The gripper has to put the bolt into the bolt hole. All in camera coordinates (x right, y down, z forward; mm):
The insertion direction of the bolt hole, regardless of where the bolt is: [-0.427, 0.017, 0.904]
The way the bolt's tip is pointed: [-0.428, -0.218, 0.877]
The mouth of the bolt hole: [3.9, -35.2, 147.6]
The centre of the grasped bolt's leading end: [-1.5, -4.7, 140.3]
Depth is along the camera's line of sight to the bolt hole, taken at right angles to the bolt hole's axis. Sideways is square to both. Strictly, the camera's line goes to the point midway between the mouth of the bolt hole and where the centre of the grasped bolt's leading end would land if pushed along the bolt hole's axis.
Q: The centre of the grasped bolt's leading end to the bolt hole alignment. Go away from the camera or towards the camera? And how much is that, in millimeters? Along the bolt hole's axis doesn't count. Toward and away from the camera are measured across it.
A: away, 18 mm

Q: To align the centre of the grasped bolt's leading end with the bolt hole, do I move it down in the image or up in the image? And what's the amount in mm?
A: up, 26 mm

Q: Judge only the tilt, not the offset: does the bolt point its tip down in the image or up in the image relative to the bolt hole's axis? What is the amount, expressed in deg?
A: up, 13.0 degrees
